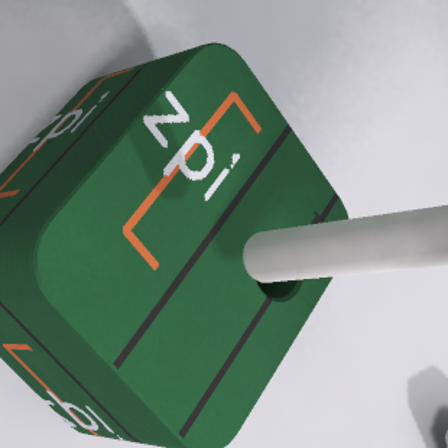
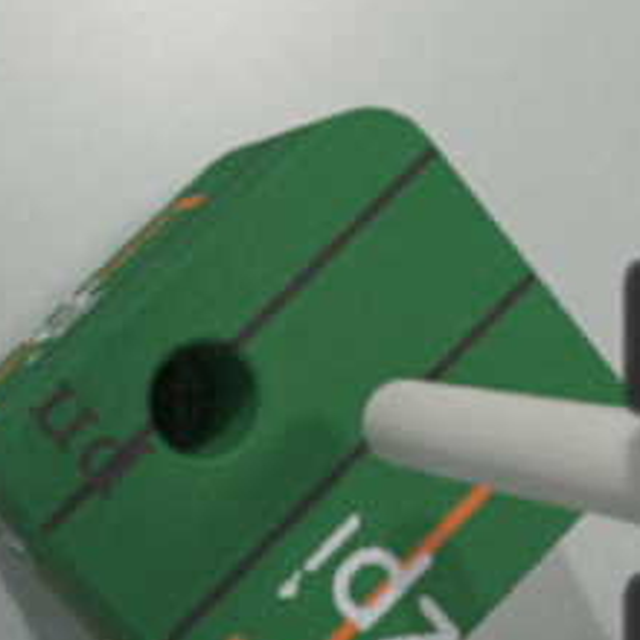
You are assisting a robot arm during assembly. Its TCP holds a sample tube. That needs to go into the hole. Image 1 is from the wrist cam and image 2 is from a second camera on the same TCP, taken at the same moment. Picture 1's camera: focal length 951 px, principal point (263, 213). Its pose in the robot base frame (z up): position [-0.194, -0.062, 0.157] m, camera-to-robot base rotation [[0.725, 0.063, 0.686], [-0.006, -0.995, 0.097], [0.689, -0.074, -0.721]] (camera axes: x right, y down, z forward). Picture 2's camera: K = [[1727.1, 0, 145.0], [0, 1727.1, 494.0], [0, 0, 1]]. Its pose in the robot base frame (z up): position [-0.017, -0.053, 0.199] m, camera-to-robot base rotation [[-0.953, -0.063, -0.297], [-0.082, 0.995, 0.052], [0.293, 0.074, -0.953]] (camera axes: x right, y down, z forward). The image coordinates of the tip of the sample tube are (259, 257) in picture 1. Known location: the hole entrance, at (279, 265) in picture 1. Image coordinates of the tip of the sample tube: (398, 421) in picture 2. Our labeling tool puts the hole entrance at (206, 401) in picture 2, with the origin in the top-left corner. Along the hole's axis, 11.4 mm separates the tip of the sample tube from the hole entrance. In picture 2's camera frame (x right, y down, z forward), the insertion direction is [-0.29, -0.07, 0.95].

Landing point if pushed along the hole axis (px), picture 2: (350, 418)
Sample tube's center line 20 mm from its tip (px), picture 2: (490, 439)
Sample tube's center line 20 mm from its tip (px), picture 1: (356, 246)
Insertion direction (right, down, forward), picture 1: [-0.69, 0.07, 0.72]
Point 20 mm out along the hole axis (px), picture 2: (279, 406)
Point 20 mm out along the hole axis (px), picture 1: (364, 261)
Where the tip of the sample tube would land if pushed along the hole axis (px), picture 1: (213, 260)
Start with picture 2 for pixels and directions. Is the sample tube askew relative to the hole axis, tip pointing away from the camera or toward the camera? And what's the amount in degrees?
2.0° away
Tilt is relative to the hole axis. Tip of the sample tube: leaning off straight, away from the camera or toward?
Away
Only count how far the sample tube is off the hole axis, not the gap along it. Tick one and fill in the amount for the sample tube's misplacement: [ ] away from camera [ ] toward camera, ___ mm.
Away from camera, 15.8 mm
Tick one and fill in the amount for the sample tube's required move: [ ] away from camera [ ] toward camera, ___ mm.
Toward camera, 15.8 mm
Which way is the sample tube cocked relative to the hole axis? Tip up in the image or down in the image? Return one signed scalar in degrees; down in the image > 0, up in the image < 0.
-2.5
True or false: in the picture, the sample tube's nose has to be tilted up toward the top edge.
False
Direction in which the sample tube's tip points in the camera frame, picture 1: [-0.71, 0.12, 0.69]
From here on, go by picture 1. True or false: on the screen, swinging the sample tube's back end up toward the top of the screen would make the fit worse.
True
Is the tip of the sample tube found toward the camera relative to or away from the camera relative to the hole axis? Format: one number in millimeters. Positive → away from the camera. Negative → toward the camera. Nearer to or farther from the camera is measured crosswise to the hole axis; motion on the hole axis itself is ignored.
-15.8
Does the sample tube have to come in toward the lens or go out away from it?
out
